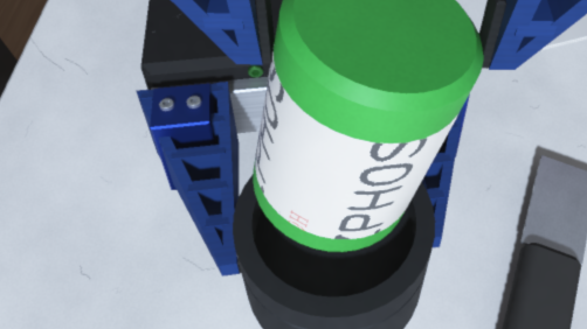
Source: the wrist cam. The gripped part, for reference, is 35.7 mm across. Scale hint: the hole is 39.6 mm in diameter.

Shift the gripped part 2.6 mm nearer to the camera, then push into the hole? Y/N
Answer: No. Tilt the gripped part's tail end 11° to the left, pivoting on its leading end. Then make that move, and slide it straight in.

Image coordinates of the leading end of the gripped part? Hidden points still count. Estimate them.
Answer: (330, 183)

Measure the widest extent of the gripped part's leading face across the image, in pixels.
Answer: 137 px

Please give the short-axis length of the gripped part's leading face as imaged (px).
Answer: 115 px

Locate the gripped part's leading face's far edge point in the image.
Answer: (330, 129)

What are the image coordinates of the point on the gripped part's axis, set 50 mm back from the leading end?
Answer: (384, 28)

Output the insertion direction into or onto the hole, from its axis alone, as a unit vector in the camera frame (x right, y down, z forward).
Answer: [-0.03, 0.66, 0.75]

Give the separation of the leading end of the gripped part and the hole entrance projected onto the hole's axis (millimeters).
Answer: 11.0 mm

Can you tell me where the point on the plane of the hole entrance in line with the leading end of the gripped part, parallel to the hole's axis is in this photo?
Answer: (330, 208)
